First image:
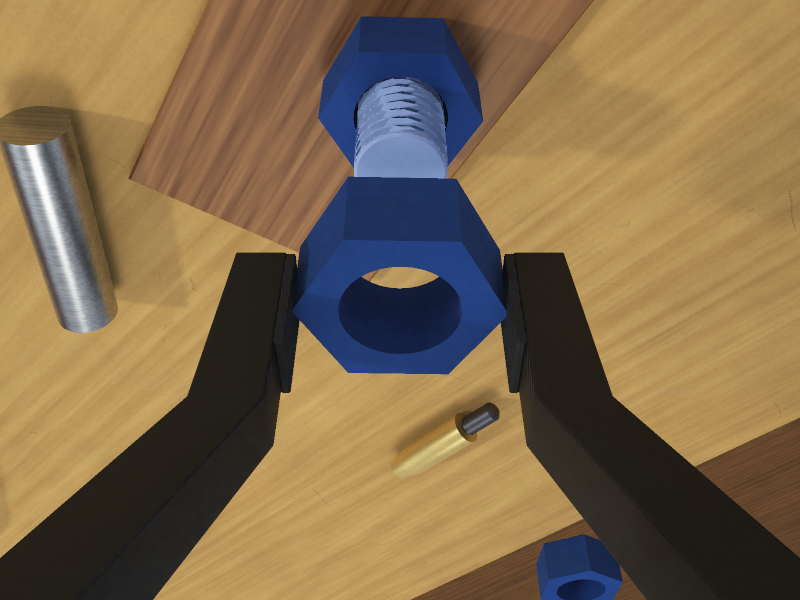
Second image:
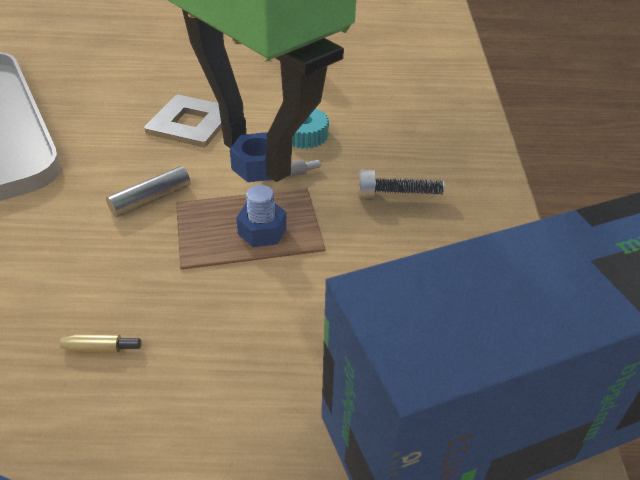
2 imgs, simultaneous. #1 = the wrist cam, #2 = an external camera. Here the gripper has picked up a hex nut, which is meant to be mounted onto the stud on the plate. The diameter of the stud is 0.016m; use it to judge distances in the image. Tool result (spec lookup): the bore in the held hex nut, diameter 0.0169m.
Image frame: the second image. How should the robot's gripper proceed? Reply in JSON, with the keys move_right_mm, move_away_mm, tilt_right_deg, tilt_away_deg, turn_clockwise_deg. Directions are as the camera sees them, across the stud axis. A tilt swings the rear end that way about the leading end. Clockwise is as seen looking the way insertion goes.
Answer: {"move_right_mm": 0.1, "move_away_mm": -0.1, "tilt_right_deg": 0, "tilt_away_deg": 0, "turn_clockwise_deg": 0}
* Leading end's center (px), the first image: (400, 247)
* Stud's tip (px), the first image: (400, 174)
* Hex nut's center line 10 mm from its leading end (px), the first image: (400, 294)
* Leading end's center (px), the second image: (258, 167)
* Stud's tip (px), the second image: (260, 192)
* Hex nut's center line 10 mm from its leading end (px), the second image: (257, 152)
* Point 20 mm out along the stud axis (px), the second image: (258, 164)
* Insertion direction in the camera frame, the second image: [-0.02, 0.73, 0.69]
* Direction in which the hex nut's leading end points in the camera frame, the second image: [-0.02, 0.73, 0.69]
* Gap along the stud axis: 18.3 mm
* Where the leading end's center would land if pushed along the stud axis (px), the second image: (259, 192)
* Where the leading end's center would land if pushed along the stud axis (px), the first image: (400, 174)
